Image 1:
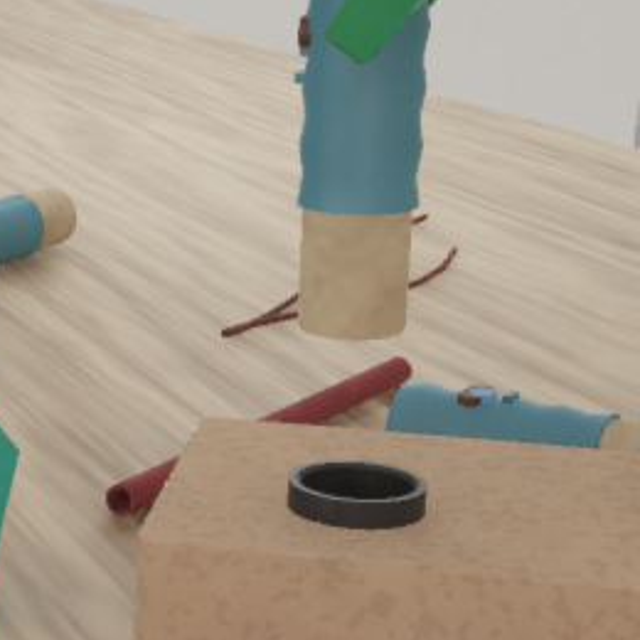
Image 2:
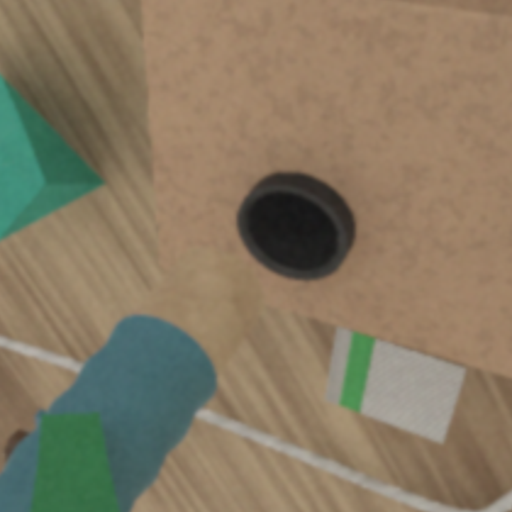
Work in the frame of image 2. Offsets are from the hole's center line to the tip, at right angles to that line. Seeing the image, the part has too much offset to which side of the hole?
The left
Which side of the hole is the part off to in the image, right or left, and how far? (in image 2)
Left, 5.5 mm
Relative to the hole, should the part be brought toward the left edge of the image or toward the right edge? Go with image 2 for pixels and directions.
It should be brought toward the right edge.
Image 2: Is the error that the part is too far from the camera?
No
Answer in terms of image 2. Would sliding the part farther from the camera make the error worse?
No
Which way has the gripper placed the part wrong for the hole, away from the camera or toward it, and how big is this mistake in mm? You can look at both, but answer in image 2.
Toward the camera, 3.9 mm.
